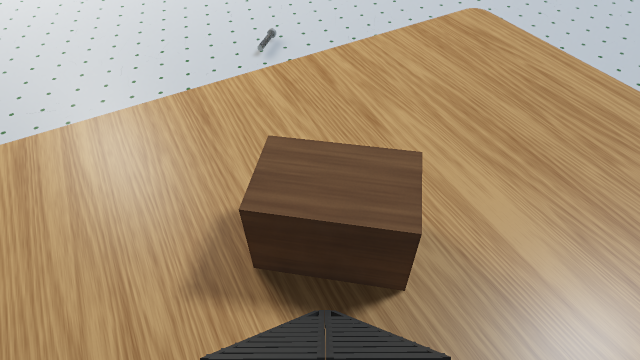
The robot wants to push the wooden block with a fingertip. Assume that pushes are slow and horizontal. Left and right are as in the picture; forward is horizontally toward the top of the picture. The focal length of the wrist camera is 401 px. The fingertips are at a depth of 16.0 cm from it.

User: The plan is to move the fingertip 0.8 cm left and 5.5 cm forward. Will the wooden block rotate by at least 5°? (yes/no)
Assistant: yes

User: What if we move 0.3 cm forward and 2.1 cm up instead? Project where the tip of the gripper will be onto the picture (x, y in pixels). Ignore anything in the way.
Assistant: (324, 285)

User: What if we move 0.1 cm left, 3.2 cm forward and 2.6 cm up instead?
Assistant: (321, 212)

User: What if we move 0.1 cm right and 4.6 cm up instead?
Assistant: (327, 254)
